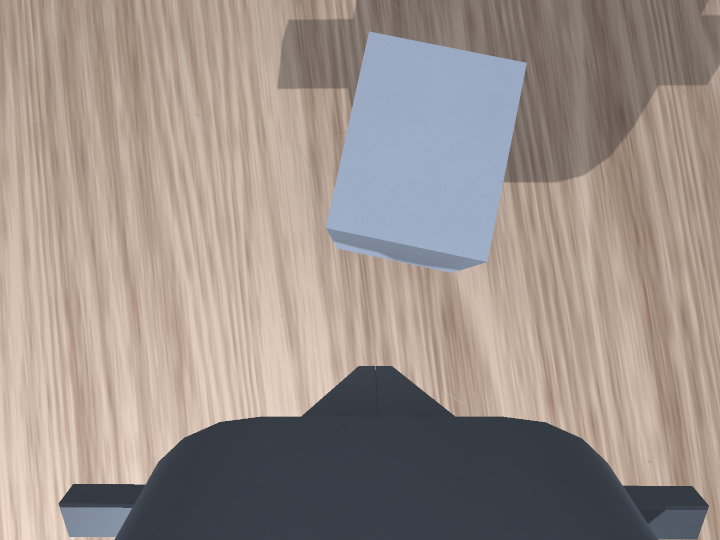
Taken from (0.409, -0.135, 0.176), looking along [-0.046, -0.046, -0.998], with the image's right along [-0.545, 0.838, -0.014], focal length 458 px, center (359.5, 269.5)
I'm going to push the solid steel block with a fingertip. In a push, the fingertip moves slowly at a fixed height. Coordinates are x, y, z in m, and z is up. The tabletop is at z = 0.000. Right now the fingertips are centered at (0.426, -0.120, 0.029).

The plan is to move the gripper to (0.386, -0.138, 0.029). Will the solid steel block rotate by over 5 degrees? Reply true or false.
false

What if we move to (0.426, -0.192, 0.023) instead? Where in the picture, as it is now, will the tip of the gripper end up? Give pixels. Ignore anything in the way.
(196, 251)
